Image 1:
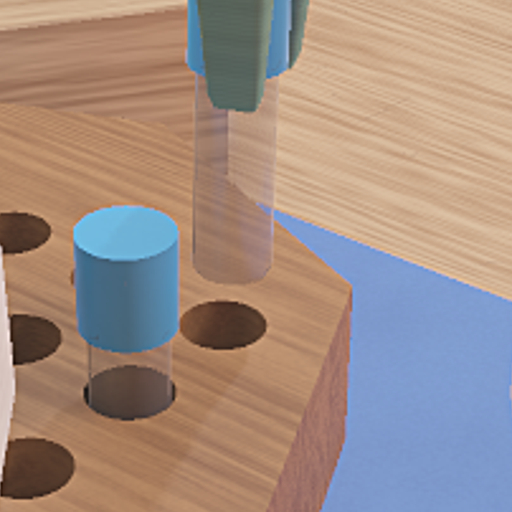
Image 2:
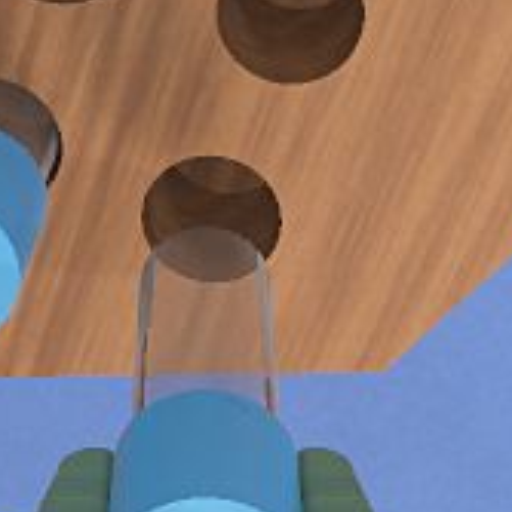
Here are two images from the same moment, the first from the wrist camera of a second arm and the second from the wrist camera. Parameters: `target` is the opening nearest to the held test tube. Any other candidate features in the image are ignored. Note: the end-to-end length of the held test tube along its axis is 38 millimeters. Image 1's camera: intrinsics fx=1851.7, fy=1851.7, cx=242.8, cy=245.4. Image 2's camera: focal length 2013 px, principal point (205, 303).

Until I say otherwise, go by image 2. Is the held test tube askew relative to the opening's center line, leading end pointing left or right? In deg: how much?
Left, 5 degrees
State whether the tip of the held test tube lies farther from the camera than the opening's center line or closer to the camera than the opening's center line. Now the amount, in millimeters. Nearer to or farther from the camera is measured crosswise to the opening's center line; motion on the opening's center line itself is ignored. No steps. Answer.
Farther, 1 mm
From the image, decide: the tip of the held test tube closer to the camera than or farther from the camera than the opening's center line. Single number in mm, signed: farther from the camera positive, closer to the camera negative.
+1
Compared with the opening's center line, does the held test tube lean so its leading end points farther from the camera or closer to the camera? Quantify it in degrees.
Farther, 1 degree
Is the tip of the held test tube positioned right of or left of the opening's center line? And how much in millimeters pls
0 mm
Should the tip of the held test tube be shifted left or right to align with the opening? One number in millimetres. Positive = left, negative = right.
0
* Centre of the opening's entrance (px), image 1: (222, 324)
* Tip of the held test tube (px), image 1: (231, 268)
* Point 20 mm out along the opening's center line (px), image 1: (223, 181)
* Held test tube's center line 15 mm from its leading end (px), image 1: (235, 152)
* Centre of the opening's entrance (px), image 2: (211, 220)
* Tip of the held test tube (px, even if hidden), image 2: (205, 280)
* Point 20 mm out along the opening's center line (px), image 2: (186, 347)
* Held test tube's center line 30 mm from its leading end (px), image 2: (205, 505)
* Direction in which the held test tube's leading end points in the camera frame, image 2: [0.00, -0.46, 0.89]
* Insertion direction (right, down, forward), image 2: [0.09, -0.46, 0.88]
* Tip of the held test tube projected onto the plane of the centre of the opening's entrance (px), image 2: (214, 232)
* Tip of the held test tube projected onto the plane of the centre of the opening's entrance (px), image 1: (231, 325)
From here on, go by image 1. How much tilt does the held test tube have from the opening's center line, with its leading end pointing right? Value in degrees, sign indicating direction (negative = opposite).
-1
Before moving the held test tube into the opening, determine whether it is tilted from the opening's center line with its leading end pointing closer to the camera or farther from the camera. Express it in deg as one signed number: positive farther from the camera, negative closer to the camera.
-5
